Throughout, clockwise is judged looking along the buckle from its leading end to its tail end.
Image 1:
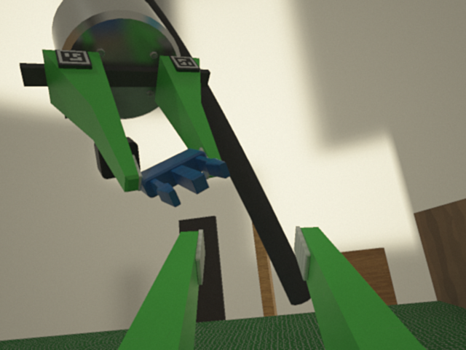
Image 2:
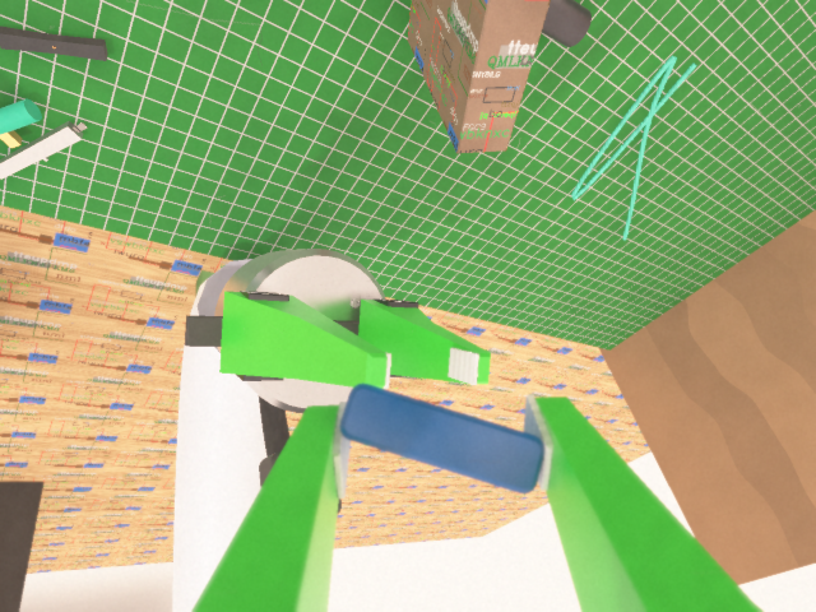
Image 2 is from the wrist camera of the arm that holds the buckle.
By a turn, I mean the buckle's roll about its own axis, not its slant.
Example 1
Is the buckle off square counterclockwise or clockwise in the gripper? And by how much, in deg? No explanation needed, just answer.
counterclockwise, 19°
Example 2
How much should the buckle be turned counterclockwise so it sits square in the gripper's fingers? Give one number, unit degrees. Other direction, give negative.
-19
